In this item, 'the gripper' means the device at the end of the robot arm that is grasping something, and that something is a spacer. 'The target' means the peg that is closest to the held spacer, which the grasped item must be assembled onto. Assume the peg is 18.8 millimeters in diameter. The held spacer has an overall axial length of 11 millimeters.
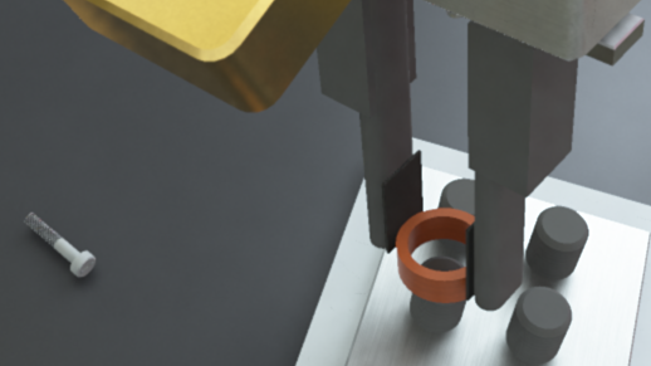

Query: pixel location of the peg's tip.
[444, 277]
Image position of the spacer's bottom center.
[444, 266]
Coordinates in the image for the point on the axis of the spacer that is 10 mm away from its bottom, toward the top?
[443, 246]
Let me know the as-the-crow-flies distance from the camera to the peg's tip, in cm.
39.8 cm
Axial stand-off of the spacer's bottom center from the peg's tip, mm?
7 mm
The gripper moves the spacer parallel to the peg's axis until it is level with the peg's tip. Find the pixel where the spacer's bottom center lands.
[441, 276]
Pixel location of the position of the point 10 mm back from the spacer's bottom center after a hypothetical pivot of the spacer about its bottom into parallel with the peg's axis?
[448, 250]
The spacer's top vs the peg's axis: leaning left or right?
left
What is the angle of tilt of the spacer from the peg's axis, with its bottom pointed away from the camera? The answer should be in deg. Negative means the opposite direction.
-7
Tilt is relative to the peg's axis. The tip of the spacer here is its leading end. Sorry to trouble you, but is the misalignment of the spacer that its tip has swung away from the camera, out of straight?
No
